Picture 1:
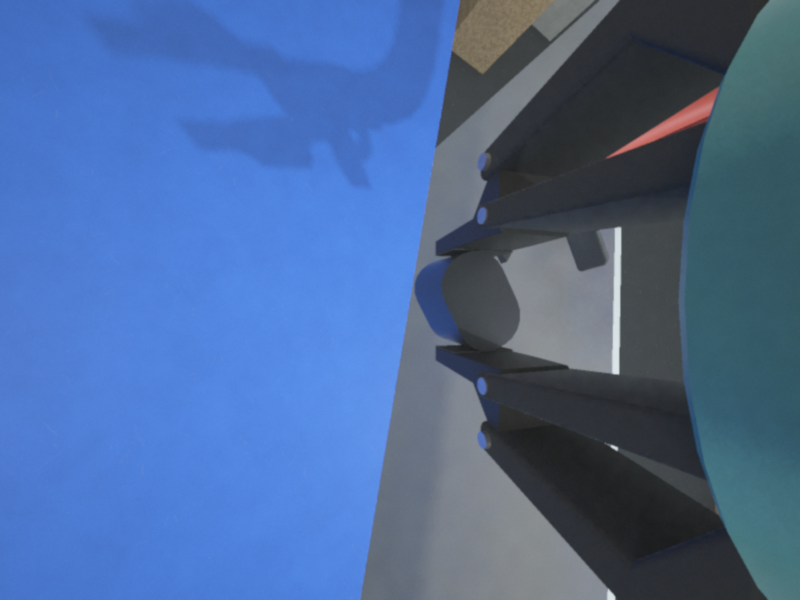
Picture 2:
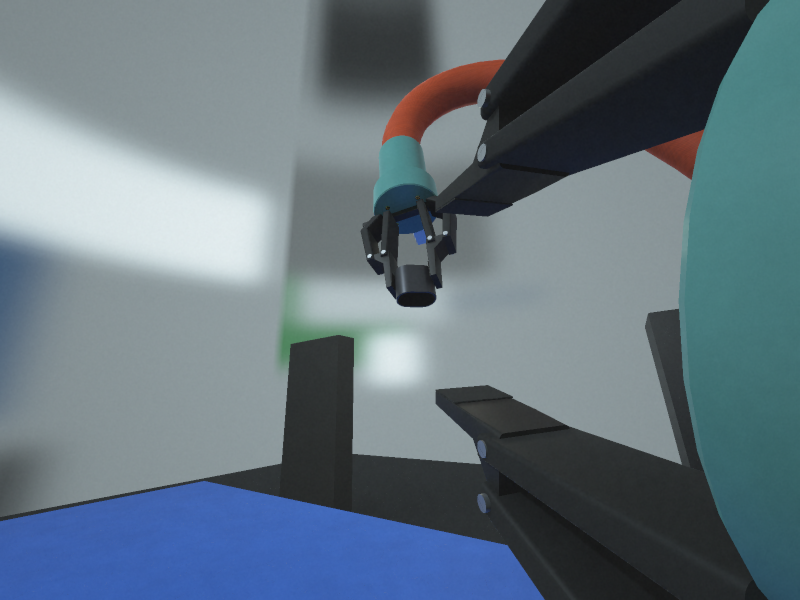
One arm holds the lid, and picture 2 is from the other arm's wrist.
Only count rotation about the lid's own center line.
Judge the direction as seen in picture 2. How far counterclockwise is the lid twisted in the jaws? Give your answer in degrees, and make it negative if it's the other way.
-28
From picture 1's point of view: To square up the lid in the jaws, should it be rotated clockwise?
Yes
